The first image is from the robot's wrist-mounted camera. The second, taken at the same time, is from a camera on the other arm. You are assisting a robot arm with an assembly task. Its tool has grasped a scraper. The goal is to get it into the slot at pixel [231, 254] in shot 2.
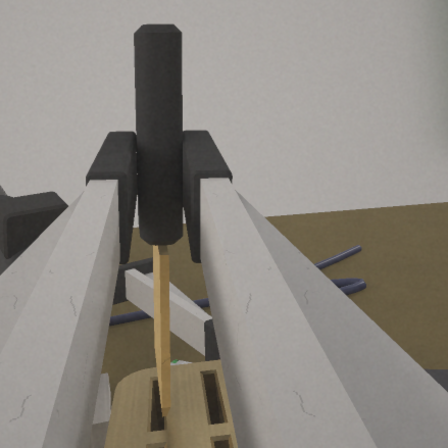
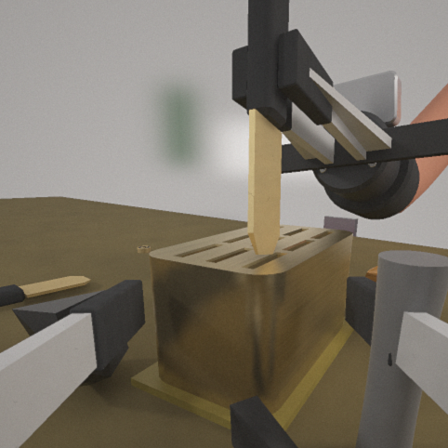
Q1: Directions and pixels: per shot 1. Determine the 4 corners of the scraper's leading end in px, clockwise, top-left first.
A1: (158, 381), (162, 381), (166, 416), (162, 416)
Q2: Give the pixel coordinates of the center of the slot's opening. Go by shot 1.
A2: (212, 394)
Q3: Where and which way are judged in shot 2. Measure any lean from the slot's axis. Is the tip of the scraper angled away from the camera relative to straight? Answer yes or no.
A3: no
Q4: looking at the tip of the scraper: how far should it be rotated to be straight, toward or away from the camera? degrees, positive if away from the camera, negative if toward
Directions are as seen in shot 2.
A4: +12°
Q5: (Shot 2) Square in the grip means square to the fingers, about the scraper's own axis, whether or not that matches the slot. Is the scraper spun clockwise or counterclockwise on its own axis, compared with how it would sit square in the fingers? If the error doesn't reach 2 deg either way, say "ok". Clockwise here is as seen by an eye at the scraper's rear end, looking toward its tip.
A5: counterclockwise
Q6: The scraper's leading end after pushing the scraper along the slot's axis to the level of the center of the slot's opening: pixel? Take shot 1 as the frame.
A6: (162, 403)
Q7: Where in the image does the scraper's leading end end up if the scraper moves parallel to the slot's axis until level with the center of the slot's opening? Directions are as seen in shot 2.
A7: (264, 258)
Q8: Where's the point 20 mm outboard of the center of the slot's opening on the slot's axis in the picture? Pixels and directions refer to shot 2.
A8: (231, 206)
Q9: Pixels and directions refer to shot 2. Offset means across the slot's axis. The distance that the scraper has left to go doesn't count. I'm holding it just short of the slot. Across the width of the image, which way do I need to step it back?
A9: To the left.
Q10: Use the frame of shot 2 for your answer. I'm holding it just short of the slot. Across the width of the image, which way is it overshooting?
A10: To the right.
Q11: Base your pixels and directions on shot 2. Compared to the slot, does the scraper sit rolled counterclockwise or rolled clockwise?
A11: counterclockwise
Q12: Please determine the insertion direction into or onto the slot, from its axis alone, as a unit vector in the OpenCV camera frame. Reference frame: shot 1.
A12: [0.12, 0.99, 0.02]
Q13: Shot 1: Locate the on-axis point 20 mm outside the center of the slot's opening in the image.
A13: (204, 328)
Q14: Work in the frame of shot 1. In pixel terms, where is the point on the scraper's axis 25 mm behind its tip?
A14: (161, 321)
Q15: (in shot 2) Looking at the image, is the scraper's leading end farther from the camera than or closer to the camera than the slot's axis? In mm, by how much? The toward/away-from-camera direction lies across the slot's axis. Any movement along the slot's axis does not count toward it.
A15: 6 mm closer
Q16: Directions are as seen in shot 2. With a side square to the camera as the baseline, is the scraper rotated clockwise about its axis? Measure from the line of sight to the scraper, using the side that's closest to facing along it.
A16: yes
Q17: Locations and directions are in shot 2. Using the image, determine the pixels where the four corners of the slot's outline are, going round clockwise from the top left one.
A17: (207, 260), (244, 248), (251, 249), (215, 262)
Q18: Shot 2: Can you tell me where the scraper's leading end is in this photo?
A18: (264, 254)
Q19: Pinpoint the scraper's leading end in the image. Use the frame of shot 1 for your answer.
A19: (162, 398)
